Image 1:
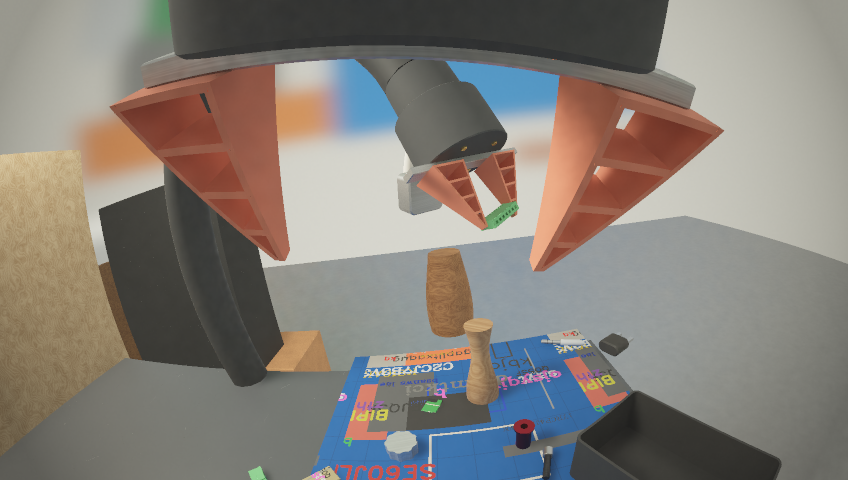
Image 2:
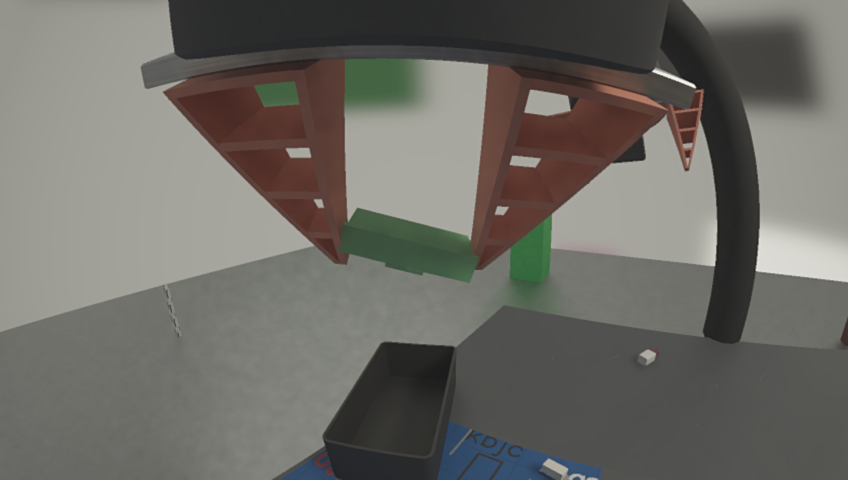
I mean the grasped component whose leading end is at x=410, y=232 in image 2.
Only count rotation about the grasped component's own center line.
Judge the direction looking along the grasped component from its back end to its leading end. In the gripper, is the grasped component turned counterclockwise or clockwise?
Clockwise
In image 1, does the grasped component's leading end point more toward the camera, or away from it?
Toward
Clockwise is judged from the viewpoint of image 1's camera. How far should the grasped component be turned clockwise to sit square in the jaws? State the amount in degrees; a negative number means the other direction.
+13
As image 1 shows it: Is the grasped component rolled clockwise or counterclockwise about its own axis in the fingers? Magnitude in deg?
Counterclockwise, 13°
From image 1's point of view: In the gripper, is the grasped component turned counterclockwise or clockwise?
Counterclockwise
